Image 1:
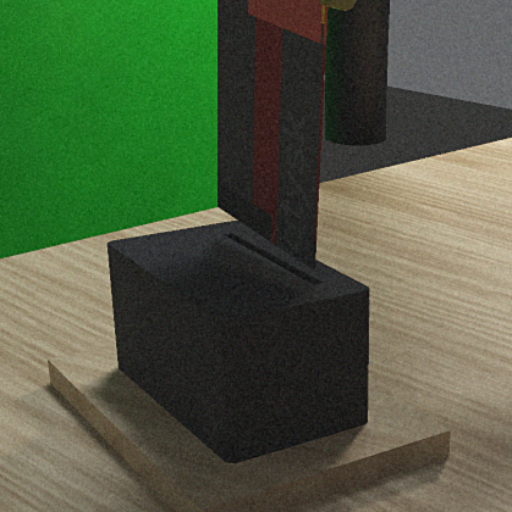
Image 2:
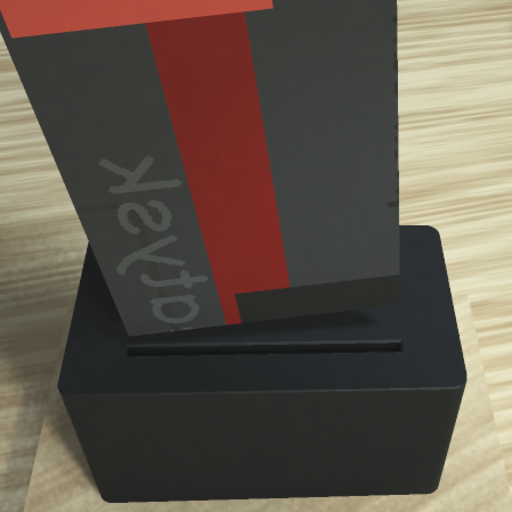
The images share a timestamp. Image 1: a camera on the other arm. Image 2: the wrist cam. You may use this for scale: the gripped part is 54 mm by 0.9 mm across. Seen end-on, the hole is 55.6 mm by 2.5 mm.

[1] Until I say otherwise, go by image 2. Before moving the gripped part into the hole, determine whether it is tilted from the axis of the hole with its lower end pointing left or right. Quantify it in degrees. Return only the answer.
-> 6 degrees right

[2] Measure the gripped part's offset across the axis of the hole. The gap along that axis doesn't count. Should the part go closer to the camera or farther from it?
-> Closer

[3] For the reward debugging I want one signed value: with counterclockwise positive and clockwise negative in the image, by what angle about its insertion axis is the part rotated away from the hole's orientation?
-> 3°

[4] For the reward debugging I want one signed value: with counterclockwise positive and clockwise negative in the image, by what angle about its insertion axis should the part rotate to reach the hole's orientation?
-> -3°

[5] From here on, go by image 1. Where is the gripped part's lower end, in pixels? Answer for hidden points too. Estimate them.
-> [263, 236]

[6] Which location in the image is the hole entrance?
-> [270, 257]

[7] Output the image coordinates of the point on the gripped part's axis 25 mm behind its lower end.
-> [265, 157]

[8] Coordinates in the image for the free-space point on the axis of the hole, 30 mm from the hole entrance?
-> [267, 160]

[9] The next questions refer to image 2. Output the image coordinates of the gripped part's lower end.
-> [264, 319]

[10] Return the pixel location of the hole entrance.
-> [265, 348]

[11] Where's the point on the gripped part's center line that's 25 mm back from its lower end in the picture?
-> [245, 225]

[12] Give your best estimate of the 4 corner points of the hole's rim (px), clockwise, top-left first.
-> [127, 345], [400, 341], [401, 350], [125, 355]

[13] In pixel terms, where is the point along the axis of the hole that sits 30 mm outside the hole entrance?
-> [259, 239]

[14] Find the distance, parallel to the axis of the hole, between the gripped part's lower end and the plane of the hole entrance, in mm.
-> 6.7 mm

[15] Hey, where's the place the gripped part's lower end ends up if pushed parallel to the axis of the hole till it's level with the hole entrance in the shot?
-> [265, 340]

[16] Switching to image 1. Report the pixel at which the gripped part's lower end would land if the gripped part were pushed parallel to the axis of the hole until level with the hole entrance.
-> [264, 258]

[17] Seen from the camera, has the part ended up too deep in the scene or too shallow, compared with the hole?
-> Too shallow
